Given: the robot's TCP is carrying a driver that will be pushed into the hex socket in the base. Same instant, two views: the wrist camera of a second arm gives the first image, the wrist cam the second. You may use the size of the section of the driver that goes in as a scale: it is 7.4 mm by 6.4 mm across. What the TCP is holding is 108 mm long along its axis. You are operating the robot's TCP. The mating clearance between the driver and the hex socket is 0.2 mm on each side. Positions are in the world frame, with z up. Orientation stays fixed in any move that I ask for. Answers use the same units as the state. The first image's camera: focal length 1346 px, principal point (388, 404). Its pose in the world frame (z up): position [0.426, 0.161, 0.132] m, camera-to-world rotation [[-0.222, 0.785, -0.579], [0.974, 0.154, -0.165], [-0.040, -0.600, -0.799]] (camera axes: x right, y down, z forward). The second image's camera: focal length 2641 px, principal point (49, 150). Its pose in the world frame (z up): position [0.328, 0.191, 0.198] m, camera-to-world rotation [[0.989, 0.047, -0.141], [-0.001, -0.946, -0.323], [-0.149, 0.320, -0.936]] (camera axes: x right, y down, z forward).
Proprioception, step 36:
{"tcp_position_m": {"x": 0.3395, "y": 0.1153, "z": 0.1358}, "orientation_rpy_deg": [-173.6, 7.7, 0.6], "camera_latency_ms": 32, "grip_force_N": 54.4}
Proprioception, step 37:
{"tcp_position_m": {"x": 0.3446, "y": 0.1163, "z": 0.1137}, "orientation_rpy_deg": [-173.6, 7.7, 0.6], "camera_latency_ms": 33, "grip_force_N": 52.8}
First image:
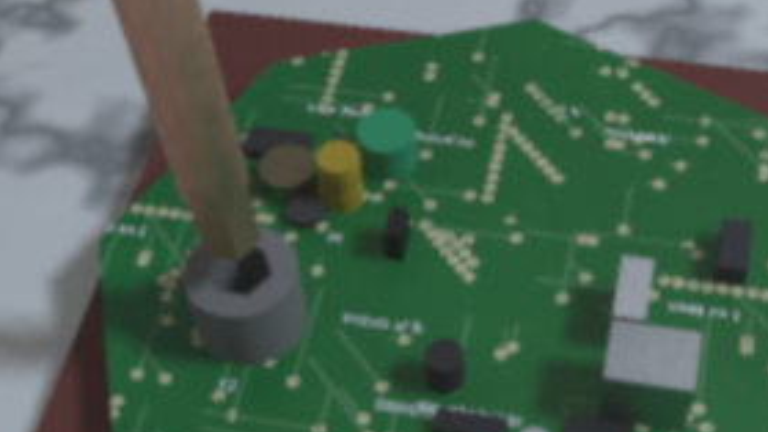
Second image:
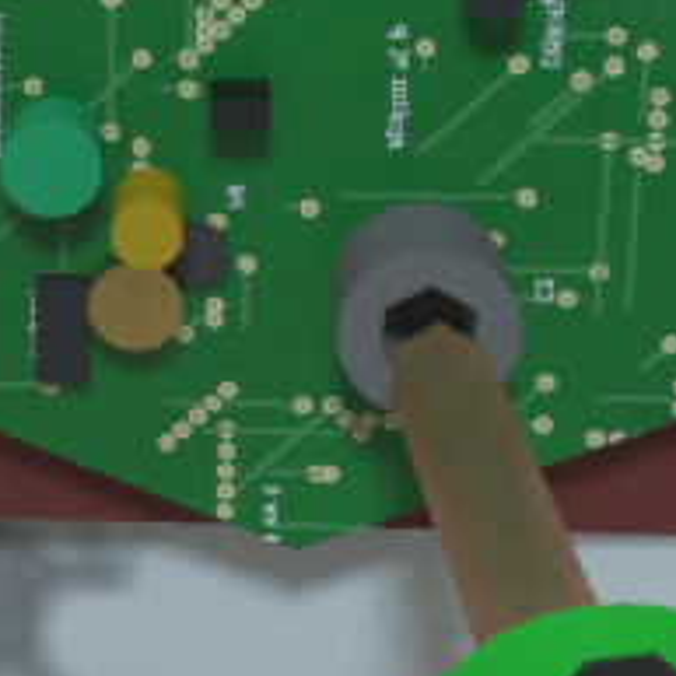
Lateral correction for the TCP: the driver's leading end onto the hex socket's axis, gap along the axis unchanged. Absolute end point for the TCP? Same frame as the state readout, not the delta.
{"x": 0.3445, "y": 0.1164, "z": 0.1137}
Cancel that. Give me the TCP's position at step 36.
{"x": 0.3395, "y": 0.1153, "z": 0.1358}
